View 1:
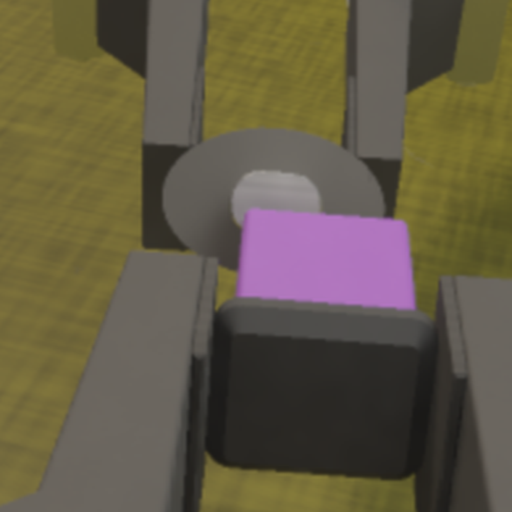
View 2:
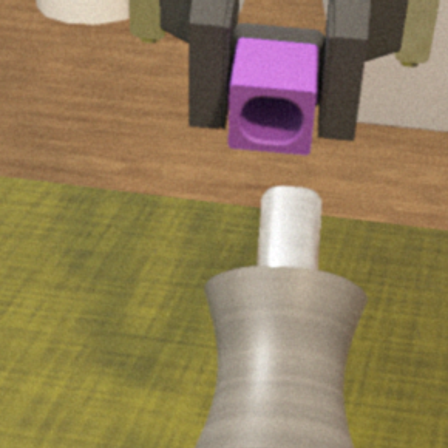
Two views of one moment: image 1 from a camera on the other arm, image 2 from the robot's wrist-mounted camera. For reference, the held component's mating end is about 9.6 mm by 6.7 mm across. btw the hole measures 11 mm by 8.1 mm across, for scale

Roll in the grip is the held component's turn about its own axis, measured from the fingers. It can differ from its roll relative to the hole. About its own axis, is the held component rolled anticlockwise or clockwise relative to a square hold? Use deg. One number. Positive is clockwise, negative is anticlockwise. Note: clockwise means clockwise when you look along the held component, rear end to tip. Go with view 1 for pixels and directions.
-1
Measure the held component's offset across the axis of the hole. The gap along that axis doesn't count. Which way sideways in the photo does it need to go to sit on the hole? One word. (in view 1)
right
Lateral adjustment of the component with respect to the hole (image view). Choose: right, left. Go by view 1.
Right
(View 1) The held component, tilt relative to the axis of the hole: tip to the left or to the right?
right
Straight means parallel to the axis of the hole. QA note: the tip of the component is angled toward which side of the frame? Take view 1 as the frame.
Right
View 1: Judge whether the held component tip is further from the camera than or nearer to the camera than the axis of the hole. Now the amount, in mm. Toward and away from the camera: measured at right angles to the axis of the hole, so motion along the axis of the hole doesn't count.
2 mm further
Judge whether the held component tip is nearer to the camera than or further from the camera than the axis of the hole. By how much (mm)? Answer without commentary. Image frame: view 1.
2 mm further
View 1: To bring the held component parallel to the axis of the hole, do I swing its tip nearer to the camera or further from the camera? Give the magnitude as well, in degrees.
23° further
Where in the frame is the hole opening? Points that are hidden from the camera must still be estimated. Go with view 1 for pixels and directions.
(320, 274)
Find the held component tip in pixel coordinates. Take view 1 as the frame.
(275, 204)
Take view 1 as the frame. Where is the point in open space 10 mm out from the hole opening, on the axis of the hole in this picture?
(321, 229)
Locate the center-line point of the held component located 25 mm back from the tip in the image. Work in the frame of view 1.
(272, 202)
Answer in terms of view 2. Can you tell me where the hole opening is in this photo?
(271, 120)
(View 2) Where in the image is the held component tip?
(291, 199)
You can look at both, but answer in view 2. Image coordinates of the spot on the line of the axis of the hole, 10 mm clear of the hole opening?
(268, 148)
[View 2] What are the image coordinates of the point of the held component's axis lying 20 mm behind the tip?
(285, 306)
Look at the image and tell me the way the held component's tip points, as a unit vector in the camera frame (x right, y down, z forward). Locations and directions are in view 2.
[0.05, -0.92, 0.38]
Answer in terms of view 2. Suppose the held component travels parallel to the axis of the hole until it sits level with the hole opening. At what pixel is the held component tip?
(295, 136)
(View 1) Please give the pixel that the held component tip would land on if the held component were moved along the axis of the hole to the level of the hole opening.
(269, 295)
